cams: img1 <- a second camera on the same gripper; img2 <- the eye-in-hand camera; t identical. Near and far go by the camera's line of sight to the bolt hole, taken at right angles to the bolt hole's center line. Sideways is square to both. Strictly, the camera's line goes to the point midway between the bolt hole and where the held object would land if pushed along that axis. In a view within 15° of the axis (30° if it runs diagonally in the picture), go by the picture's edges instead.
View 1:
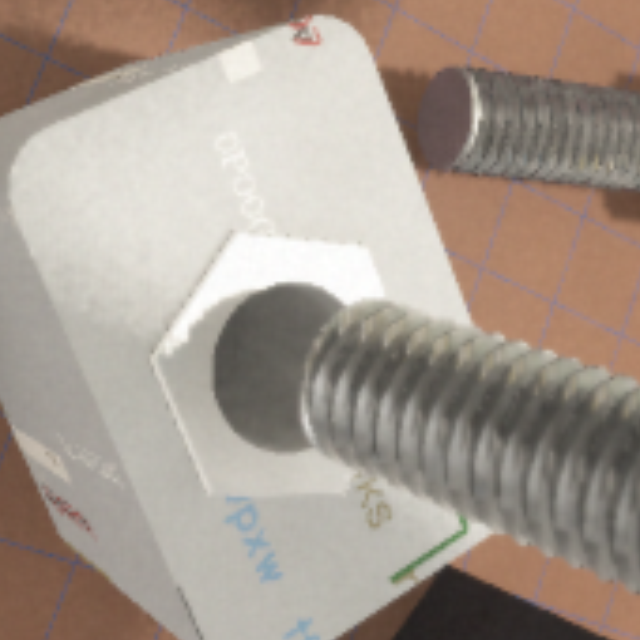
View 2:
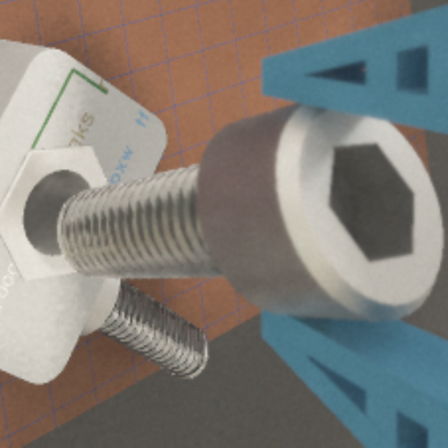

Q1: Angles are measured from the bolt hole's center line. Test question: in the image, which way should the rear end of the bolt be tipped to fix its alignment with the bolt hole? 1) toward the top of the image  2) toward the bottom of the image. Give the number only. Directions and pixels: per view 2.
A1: 2
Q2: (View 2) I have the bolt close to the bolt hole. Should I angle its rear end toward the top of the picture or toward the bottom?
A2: Bottom
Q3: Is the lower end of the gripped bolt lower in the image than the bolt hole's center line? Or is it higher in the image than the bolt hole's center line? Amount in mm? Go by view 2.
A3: 0.4 mm lower
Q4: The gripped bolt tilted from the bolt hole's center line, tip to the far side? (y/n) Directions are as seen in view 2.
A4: Yes
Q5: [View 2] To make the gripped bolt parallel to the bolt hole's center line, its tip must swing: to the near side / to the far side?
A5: Near side
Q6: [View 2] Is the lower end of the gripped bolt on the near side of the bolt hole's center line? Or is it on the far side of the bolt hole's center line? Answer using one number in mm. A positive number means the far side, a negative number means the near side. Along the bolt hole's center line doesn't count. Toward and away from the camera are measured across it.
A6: -0.6
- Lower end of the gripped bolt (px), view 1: (352, 376)
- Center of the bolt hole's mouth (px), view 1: (291, 366)
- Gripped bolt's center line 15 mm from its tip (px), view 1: (482, 425)
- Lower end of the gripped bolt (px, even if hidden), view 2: (91, 233)
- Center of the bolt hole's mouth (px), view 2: (59, 212)
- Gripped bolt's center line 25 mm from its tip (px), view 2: (173, 223)
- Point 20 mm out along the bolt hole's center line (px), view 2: (120, 247)
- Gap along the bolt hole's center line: 12.1 mm
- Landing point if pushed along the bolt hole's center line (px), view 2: (57, 213)
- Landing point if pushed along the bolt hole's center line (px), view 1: (294, 360)
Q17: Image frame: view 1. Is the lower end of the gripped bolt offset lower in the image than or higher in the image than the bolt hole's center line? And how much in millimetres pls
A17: 0.7 mm higher
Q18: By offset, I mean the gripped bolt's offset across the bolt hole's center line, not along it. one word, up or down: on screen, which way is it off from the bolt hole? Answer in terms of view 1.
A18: up
